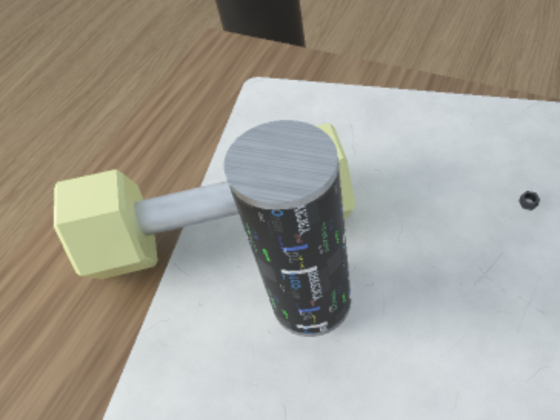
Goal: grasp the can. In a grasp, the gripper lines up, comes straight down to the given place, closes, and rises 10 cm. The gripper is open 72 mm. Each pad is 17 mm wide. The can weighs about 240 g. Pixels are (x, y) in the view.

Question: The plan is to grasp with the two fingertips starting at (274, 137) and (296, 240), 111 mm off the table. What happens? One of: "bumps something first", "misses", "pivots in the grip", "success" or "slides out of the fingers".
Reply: success
